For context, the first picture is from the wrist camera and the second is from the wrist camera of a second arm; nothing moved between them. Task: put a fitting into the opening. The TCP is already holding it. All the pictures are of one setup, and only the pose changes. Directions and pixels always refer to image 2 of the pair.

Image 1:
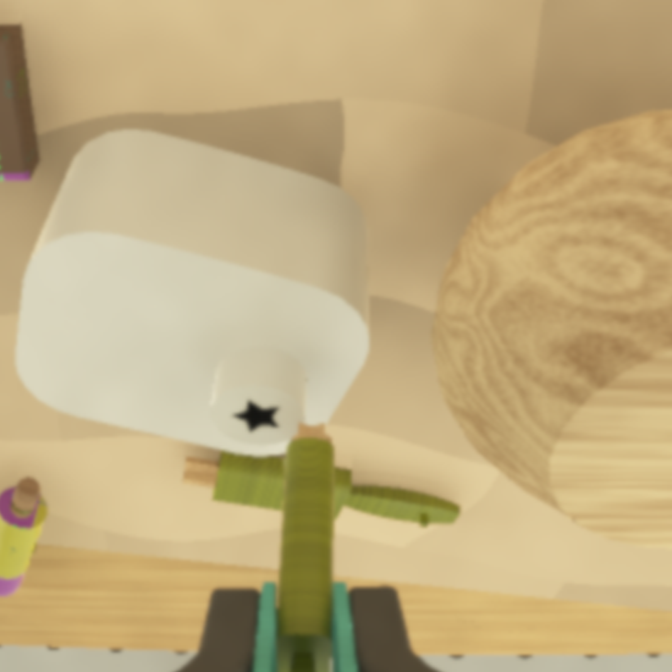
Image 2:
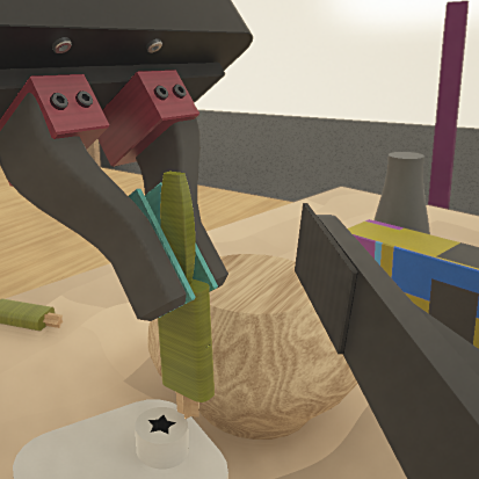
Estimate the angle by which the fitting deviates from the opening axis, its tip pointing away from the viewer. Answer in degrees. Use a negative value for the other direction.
-2.3
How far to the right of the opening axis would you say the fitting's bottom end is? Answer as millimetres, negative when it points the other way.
+8.0
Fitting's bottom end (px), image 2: x=189, y=412
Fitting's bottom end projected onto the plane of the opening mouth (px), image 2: x=189, y=414
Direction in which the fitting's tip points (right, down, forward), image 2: [0.08, 0.97, 0.21]
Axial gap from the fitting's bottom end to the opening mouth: 0.6 mm

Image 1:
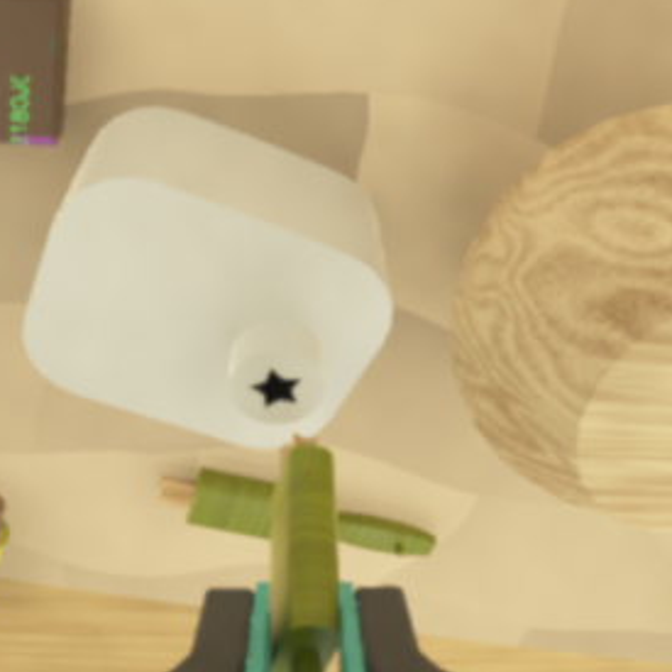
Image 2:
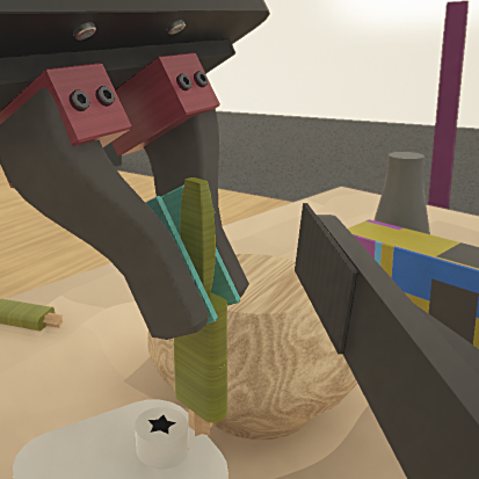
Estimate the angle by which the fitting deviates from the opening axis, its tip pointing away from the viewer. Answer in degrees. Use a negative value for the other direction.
0.0
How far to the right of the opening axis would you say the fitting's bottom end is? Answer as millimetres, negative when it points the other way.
+10.8
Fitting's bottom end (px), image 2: x=201, y=429
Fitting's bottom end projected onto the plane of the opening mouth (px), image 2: x=201, y=433
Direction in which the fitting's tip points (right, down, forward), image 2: [0.05, 0.97, 0.25]
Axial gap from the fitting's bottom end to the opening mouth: 1.3 mm

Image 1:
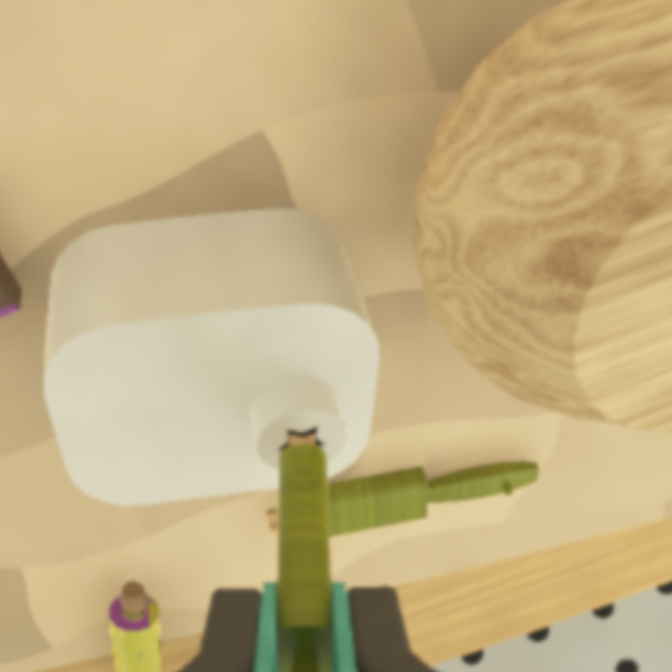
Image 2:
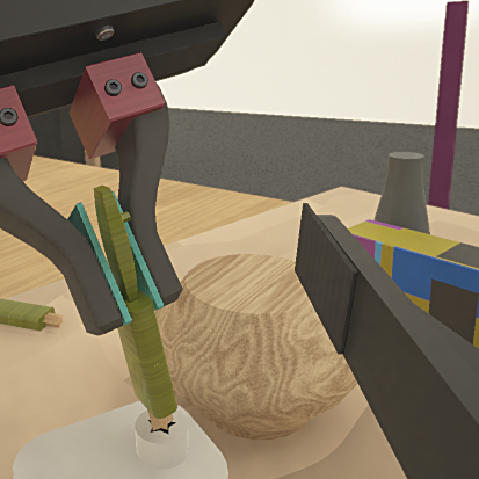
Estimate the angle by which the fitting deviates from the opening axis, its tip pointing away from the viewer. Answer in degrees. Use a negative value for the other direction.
+0.9
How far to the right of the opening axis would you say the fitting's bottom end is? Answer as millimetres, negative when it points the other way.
+0.1
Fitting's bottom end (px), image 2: x=161, y=423
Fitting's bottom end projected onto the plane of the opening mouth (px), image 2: x=161, y=425
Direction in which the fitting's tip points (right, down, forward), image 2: [0.22, 0.94, 0.26]
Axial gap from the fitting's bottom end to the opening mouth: 0.6 mm

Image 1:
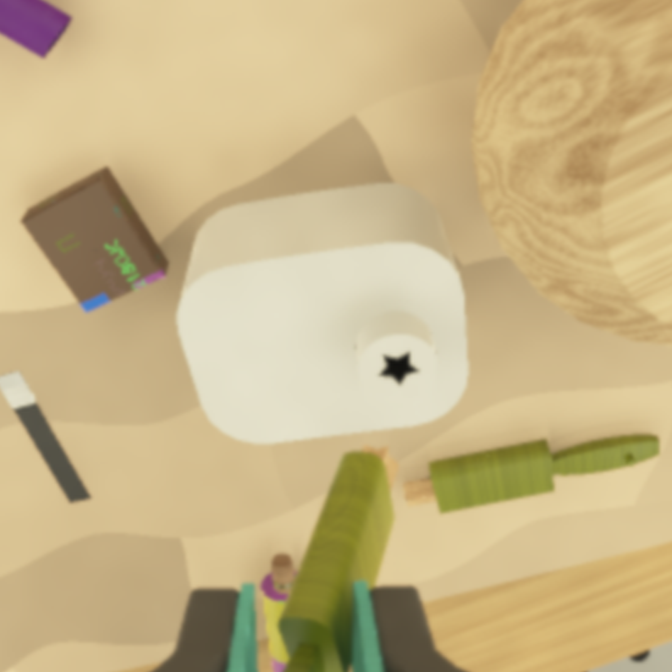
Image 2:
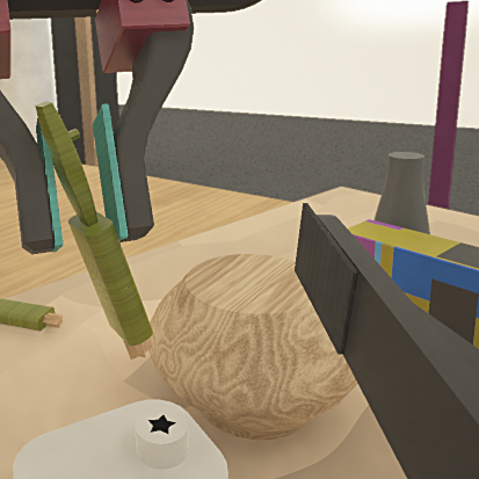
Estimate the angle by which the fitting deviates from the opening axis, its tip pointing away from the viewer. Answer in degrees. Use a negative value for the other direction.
+5.4
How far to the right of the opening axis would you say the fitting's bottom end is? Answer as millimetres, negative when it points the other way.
-4.8
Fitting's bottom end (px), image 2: x=139, y=351
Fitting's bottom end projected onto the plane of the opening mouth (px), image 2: x=144, y=430
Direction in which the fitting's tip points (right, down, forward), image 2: [0.31, 0.89, 0.33]
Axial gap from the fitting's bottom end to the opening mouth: 24.2 mm

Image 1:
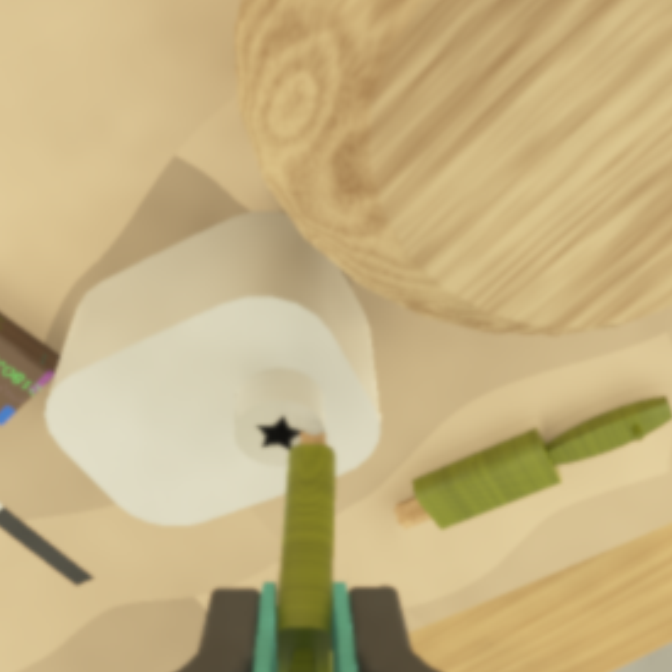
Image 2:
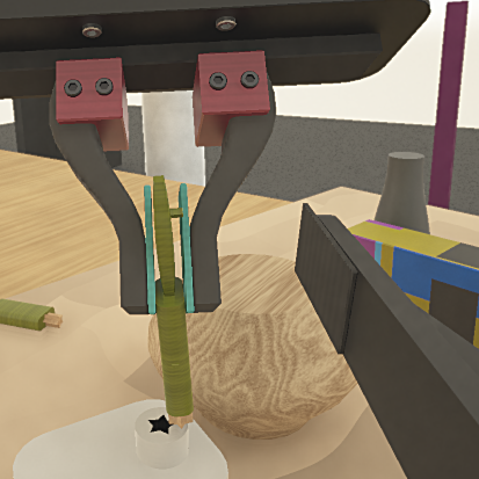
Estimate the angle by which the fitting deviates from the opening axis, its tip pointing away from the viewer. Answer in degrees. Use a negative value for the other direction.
+1.1
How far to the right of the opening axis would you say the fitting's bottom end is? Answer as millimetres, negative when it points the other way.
+5.4
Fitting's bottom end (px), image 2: x=180, y=420
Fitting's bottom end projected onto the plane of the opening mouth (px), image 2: x=181, y=425
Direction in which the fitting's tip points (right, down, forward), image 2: [0.10, 0.96, 0.27]
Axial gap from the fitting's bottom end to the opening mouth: 1.6 mm

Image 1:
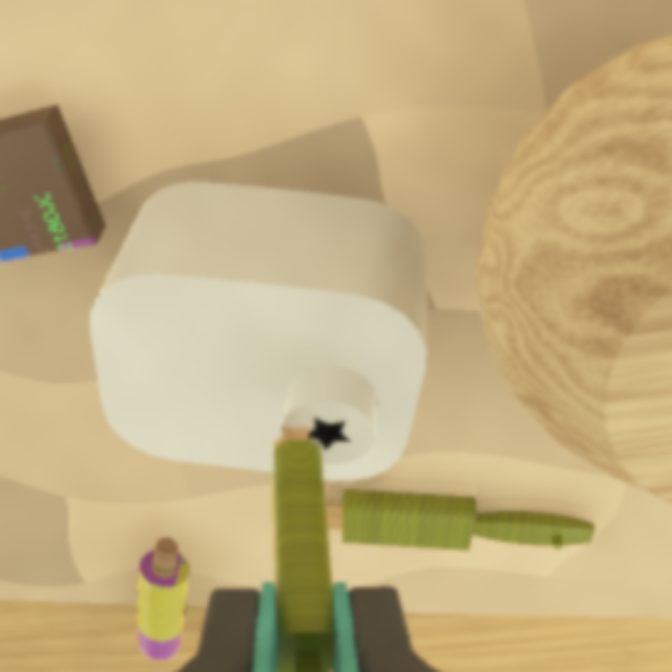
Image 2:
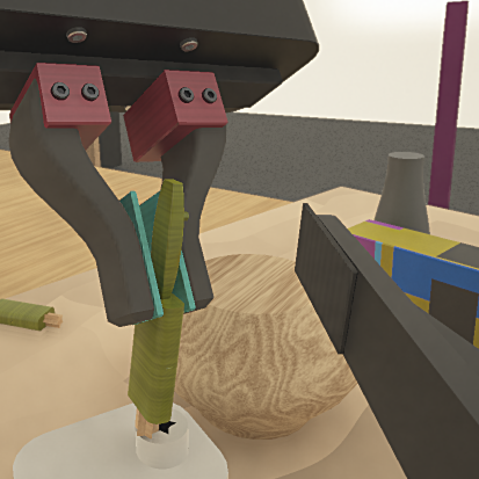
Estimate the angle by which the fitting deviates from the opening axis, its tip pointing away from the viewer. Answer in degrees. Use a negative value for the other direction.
-4.0
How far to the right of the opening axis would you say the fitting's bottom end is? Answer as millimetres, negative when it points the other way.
-4.3
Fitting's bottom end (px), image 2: x=145, y=431
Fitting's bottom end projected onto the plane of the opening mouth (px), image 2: x=145, y=433
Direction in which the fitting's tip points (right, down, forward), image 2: [-0.10, 0.98, 0.18]
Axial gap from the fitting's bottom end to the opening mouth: 0.6 mm
